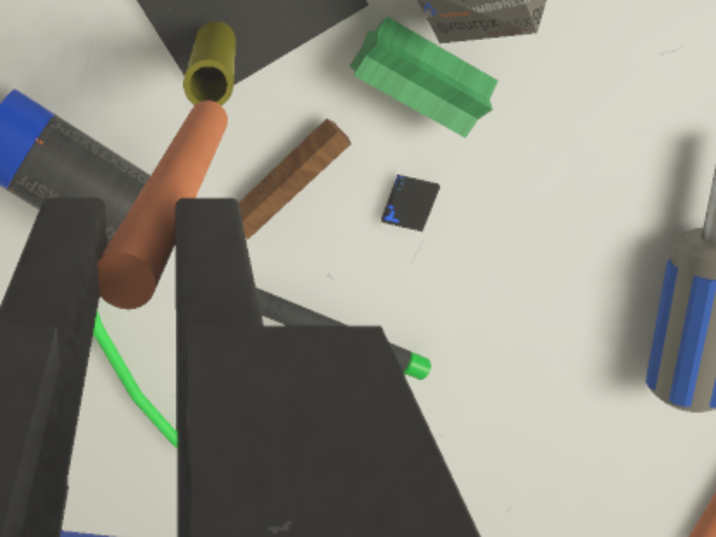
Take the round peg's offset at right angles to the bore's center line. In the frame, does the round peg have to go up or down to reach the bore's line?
It has to go up in the frame.
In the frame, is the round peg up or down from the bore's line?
It's down from the line in the frame.
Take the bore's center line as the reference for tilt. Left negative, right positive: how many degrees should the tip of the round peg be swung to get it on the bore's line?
-6.5°
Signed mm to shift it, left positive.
1.0 mm
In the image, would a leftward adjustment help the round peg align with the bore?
Yes
